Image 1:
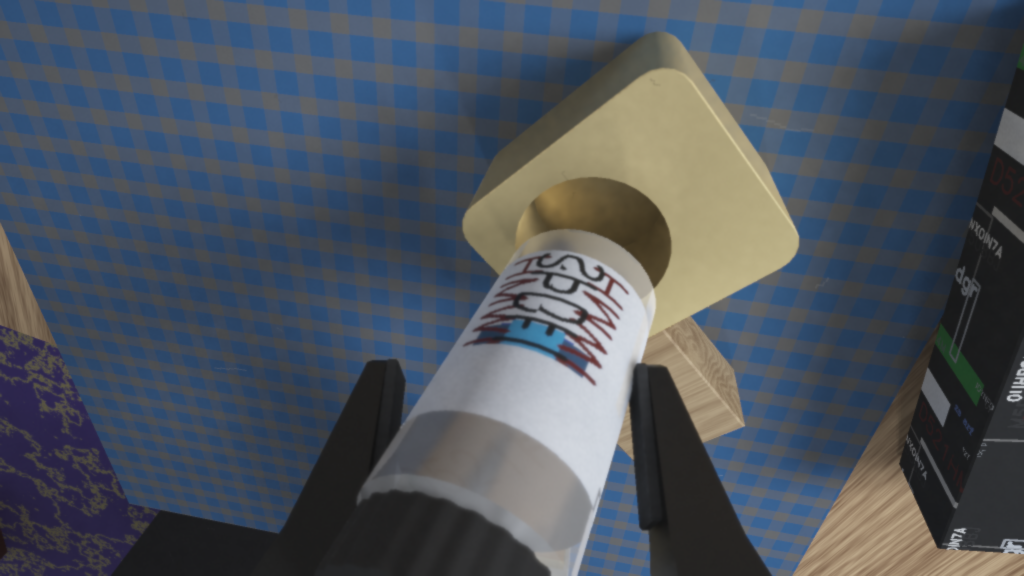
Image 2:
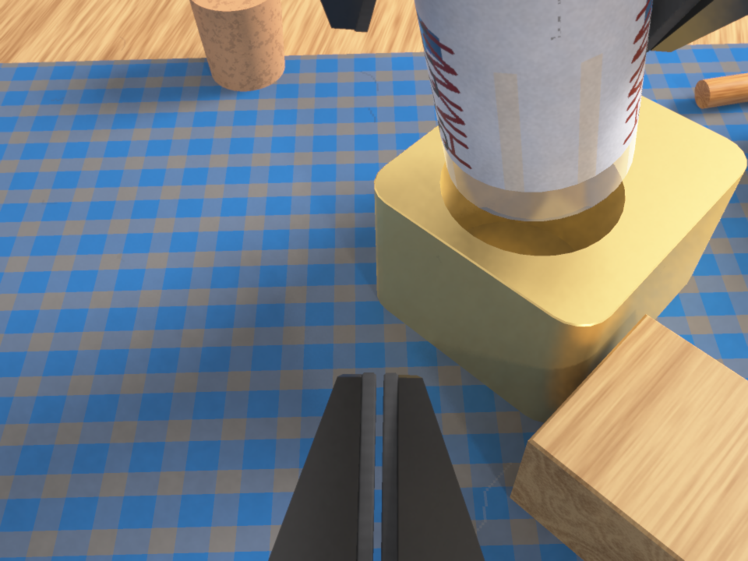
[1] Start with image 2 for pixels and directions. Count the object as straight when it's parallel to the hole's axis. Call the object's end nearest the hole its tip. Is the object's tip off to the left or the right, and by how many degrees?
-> The right, 9°

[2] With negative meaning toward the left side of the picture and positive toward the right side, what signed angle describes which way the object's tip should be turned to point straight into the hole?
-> -9°

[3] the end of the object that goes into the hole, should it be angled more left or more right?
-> left

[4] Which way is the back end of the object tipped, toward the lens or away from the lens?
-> Toward the lens

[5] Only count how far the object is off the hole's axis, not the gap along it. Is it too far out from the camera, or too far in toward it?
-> Too far in toward the camera, 4 mm.

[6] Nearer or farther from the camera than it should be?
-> nearer

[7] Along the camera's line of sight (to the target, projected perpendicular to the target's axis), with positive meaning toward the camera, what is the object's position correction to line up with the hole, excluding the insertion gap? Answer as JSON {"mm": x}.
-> {"mm": -4}
